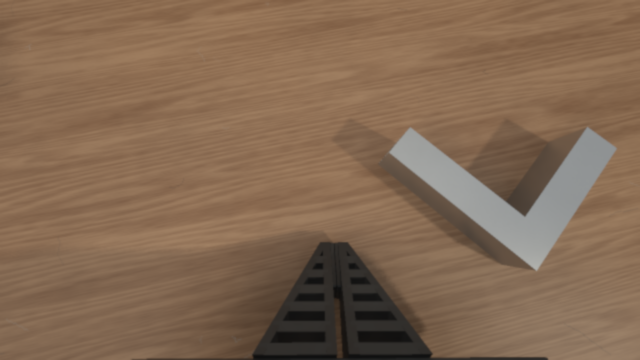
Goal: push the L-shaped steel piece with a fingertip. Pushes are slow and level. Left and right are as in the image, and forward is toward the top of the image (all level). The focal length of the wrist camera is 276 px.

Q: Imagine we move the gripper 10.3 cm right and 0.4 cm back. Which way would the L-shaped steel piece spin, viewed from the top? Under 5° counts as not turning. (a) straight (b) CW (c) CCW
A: c

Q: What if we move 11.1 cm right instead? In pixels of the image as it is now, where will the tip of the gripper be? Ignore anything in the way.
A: (562, 248)
